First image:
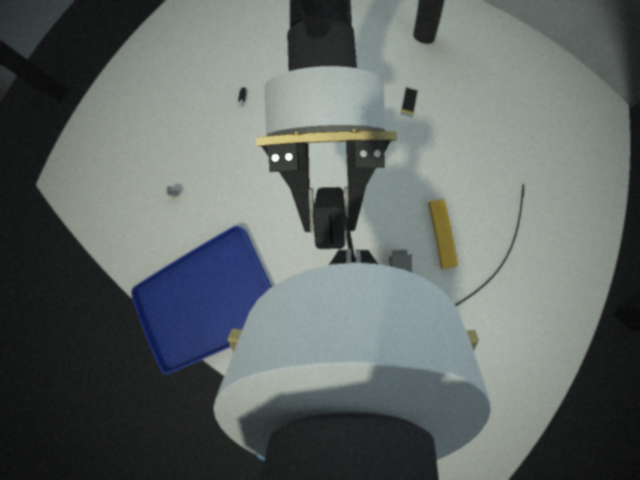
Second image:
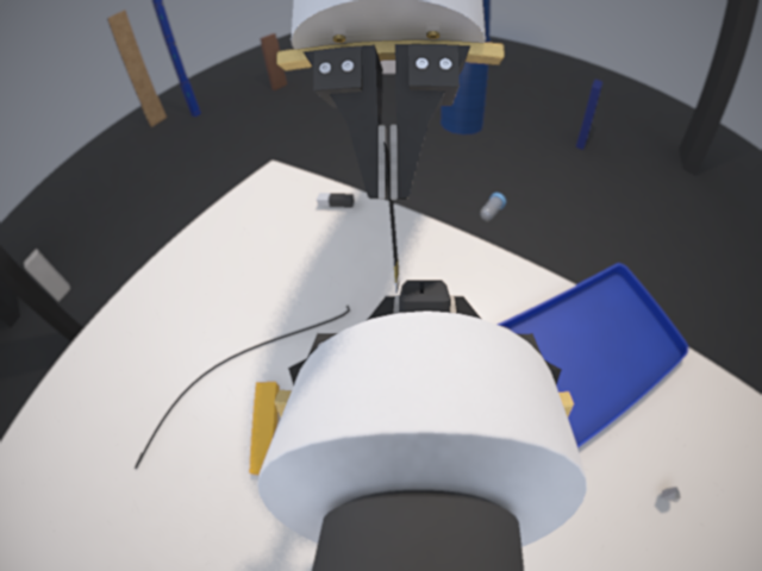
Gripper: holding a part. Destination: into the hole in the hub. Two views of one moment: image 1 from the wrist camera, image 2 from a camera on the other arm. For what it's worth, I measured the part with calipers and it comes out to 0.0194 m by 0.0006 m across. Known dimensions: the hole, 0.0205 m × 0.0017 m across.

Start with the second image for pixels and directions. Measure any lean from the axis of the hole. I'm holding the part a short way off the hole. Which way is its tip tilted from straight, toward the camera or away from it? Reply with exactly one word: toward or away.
toward
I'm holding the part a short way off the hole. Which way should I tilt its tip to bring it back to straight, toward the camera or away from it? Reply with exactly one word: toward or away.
away
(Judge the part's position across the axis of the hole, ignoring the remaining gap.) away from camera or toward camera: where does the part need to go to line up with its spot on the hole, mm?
away from camera, 4.5 mm
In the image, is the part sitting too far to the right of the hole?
No
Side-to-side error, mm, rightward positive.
-9.4 mm
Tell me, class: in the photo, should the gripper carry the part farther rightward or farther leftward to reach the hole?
It should carry it farther rightward.
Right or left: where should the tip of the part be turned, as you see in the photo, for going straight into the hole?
left
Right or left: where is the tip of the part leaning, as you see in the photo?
right
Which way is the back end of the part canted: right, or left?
It's canted left.
